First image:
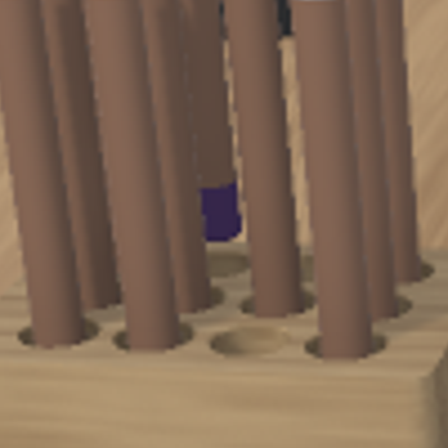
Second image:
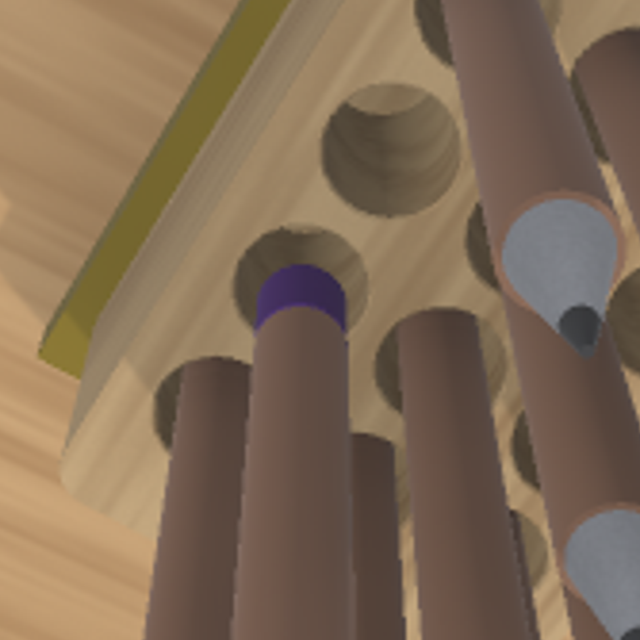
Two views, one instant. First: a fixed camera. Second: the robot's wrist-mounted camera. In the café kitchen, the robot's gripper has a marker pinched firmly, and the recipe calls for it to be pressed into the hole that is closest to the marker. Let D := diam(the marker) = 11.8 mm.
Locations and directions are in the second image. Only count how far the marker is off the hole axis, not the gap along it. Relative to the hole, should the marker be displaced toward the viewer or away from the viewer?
Away from the viewer
